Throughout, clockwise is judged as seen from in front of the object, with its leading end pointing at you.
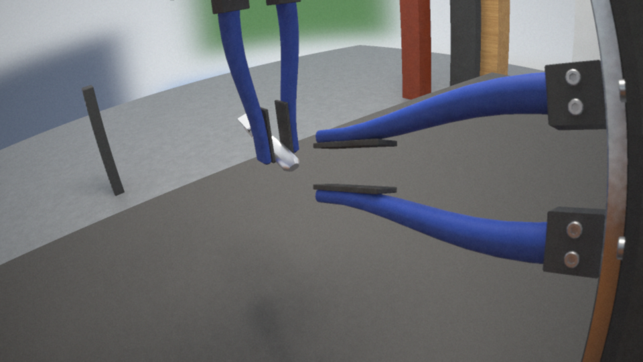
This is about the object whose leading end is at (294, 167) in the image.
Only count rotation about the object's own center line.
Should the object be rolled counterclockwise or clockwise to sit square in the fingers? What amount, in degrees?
Clockwise, 19°
